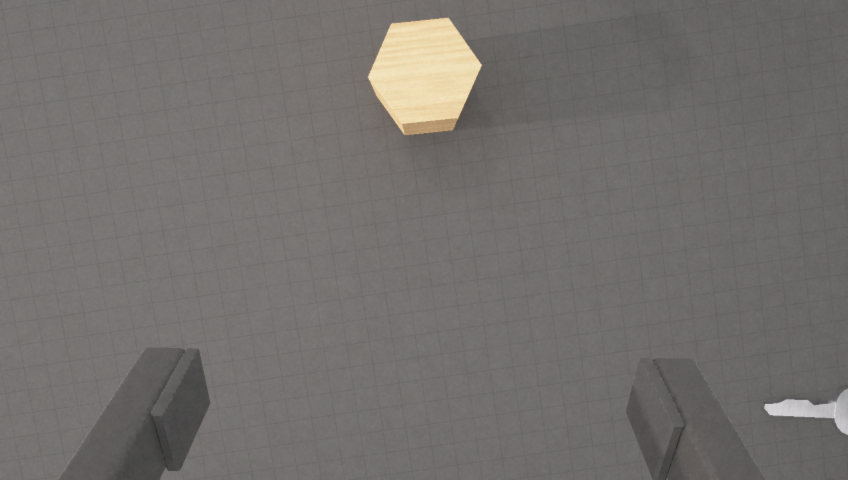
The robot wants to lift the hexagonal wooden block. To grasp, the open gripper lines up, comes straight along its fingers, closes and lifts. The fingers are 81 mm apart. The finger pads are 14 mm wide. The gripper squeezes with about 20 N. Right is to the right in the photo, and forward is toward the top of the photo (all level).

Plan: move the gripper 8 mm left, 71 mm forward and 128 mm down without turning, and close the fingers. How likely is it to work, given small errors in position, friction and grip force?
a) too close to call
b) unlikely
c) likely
a
